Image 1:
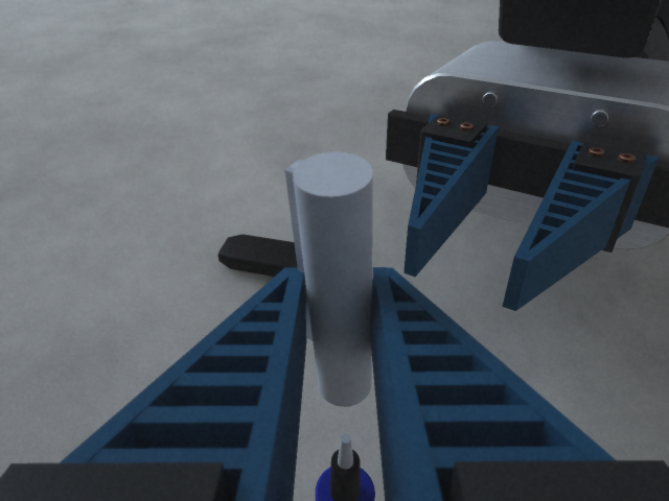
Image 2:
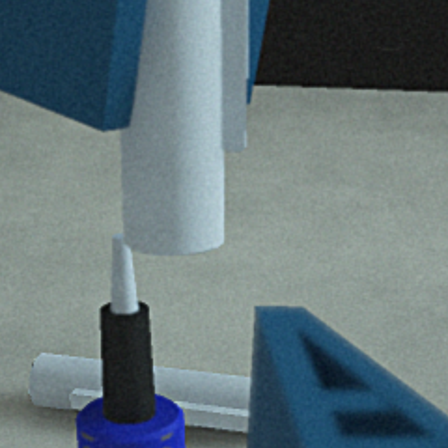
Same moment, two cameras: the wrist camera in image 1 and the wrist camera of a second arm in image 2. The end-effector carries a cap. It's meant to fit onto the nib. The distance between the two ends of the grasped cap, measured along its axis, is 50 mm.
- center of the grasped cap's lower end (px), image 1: (344, 383)
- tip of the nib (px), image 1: (345, 438)
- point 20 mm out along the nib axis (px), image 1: (346, 374)
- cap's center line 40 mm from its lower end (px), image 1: (336, 230)
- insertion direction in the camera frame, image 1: [0.00, 0.76, 0.65]
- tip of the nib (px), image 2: (120, 235)
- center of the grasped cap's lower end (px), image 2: (173, 242)
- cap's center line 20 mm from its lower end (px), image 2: (170, 52)
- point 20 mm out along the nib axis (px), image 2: (111, 60)
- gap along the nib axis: 2 mm
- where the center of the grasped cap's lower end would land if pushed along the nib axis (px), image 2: (174, 259)
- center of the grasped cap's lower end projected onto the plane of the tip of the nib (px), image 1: (344, 389)
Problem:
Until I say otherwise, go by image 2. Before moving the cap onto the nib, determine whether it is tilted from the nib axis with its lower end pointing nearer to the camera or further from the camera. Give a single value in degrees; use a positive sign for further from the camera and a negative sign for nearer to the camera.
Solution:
-2
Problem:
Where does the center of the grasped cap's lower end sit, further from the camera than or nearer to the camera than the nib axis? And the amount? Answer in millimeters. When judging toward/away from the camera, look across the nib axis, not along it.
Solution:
nearer, 9 mm
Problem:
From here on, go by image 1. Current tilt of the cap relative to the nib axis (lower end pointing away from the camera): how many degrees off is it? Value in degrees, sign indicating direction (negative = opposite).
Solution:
1
